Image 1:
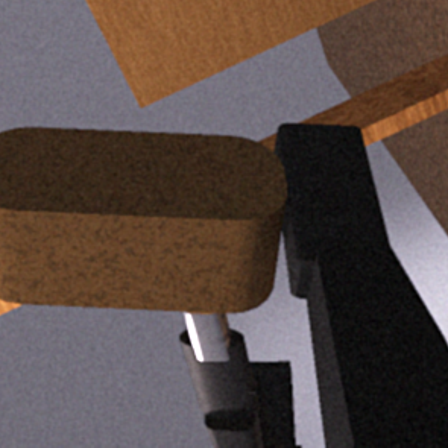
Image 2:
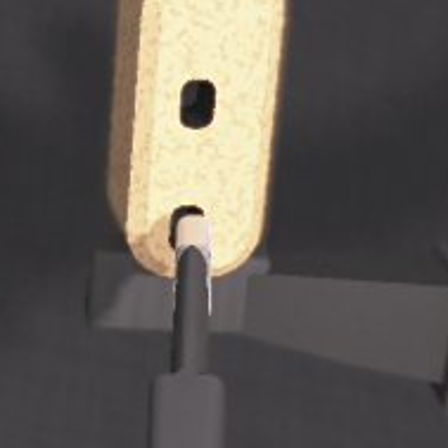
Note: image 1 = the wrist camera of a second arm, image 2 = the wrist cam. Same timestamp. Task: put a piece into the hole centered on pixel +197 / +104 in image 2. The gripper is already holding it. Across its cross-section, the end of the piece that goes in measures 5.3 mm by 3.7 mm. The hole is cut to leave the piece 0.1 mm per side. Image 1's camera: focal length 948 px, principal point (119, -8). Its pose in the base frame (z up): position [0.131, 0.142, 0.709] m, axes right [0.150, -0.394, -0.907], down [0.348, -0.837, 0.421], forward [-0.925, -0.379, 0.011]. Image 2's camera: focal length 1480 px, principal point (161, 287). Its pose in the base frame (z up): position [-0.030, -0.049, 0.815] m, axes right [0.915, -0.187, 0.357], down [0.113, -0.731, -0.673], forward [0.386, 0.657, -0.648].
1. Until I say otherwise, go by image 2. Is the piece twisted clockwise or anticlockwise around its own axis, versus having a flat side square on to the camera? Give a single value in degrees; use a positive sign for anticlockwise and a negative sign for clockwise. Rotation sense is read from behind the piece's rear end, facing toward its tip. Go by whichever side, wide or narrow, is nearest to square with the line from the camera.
3

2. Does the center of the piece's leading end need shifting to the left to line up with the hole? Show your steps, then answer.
Tip at (194, 236), hole at (197, 104)
Gap along the axis ≈ 6.5 mm
Pushed straight in, it lands at (182, 215)
Its miss has a component of 14.4 px to the left
Scale that way ≈ 9.0 px/mm
Offset = 14.4 / 9.0 = 1.6 mm
Answer: no

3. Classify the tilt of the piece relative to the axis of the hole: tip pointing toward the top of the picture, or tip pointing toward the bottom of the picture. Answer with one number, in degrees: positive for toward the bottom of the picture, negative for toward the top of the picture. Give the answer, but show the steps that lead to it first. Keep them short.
Tip at (194, 236)
30 mm back along its center line: (187, 412)
If it were straight, that would be at (265, 352)
The difference has a component of 60.0 px toward the bottom of the picture
At about 10.06 px/mm, that's 60.0 / 10.06 = 6.0 mm
Its rear end leans asin(6.0 / 30) = 12° that way, so its tip points toward the top of the picture
Answer: -12

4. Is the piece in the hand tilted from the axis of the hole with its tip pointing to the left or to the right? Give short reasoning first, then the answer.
Tip at (194, 236)
30 mm back along its center line: (187, 412)
If it were straight, that would be at (265, 352)
The difference has a component of 74.0 px to the left
At about 11.0 px/mm, that's 74.0 / 11.0 = 6.7 mm
Its rear end leans asin(6.7 / 30) = 13° that way, so its tip points to the right
Answer: right

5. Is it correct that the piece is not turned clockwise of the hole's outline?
Yes

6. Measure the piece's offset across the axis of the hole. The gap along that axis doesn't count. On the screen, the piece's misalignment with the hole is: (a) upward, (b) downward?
(b) downward

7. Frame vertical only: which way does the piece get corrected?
Toward the top
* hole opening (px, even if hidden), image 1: (104, 263)
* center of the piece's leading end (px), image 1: (202, 301)
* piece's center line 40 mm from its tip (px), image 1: (238, 440)
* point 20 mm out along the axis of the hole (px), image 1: (101, 372)
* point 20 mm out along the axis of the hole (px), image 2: (241, 159)
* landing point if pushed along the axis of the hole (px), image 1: (205, 264)
